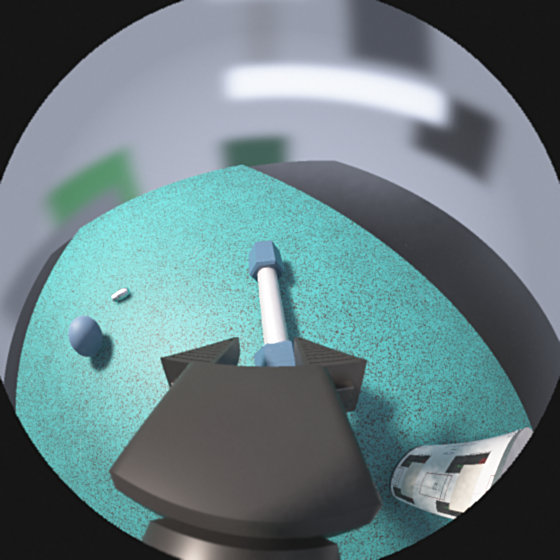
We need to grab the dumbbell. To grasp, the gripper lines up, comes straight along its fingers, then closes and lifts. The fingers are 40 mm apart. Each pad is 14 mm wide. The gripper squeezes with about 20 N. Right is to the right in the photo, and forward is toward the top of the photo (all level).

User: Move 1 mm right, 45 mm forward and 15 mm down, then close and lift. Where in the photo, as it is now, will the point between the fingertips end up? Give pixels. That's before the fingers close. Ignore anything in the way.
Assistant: (270, 307)

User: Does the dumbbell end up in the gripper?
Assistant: No.

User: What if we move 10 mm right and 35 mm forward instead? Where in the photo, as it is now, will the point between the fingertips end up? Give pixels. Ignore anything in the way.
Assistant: (280, 307)
